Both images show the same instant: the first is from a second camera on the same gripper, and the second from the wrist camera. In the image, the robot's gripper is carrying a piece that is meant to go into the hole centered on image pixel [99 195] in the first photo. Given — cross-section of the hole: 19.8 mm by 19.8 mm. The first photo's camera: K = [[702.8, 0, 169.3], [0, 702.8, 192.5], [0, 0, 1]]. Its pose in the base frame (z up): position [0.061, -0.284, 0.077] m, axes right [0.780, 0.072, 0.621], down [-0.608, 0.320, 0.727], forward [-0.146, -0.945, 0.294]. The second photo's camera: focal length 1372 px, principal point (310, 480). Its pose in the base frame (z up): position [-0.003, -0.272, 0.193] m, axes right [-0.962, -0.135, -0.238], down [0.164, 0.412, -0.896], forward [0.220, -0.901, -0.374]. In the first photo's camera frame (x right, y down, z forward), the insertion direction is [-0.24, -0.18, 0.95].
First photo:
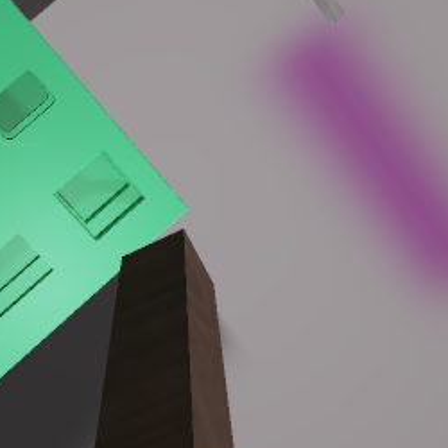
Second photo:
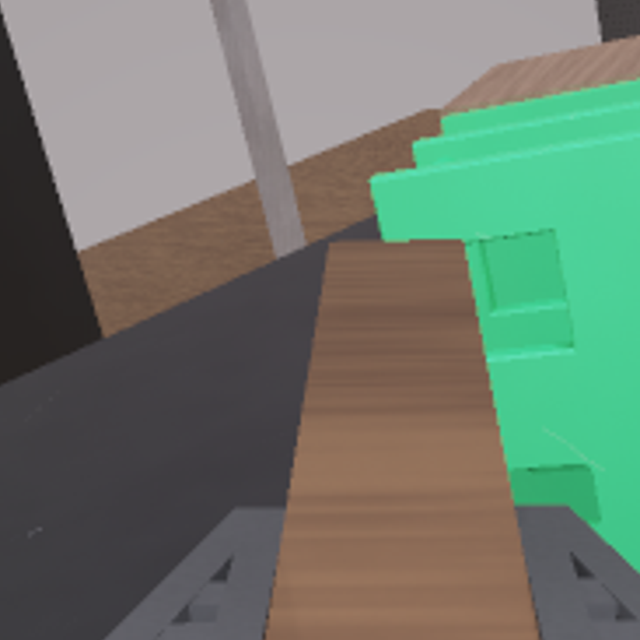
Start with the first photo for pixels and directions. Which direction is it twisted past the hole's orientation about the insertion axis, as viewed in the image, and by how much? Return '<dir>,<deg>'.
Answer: clockwise,11.8
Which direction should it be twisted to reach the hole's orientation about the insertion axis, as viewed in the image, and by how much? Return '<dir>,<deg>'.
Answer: counterclockwise,11.8
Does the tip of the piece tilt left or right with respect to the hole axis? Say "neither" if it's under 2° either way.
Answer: Right
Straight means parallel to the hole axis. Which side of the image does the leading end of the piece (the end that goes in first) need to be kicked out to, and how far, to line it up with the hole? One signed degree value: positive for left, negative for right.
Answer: 13.9°
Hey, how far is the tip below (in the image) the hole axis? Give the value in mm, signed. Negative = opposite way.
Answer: 11.3
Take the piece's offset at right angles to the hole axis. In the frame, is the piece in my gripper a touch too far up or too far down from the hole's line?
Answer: down
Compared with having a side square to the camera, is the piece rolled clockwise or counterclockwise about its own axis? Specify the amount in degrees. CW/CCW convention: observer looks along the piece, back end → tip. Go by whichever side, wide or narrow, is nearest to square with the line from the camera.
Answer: 27.0° counterclockwise
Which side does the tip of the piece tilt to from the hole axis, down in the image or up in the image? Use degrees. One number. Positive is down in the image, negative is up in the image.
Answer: -10.4
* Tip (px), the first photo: (168, 270)
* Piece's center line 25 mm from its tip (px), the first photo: (168, 322)
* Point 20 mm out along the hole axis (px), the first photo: (110, 208)
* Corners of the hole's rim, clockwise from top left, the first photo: (54, 193), (103, 150), (143, 197), (96, 239)
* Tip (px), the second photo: (397, 305)
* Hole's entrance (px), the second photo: (503, 299)
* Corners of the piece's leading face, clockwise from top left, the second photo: (329, 241), (463, 238), (462, 366), (333, 368)
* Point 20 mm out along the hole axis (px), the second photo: (473, 343)
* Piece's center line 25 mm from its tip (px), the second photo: (397, 369)
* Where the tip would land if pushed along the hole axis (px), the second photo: (481, 209)
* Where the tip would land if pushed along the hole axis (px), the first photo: (133, 229)
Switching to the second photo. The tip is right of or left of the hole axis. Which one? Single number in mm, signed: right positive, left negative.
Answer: -4.6
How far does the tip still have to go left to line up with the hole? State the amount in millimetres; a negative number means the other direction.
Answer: -4.6
